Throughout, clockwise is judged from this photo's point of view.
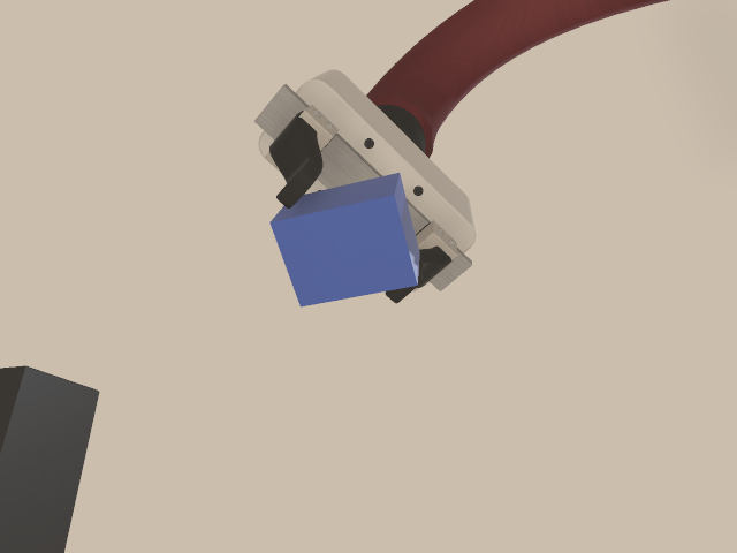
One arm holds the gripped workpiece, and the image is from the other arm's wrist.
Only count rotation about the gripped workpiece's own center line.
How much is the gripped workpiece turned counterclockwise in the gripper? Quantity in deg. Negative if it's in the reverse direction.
-32
